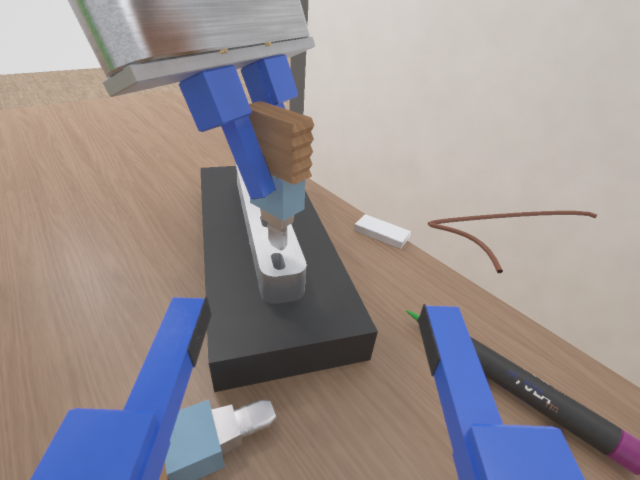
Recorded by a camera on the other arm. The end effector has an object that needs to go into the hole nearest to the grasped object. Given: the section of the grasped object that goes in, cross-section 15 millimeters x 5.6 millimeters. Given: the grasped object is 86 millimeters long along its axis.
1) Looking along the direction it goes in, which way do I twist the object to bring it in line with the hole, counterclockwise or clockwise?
Twist it 34° clockwise.
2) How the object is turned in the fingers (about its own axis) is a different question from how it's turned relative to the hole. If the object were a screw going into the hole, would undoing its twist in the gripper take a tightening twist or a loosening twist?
It would take a loosening twist of 12 degrees.
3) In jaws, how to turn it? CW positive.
-12°
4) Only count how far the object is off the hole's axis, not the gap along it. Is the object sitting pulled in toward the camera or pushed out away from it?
Pushed out away from the camera, 7.9 mm.
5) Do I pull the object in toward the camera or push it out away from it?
Pull it in toward the camera, 7.9 mm.
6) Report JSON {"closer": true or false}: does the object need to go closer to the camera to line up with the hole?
{"closer": true}
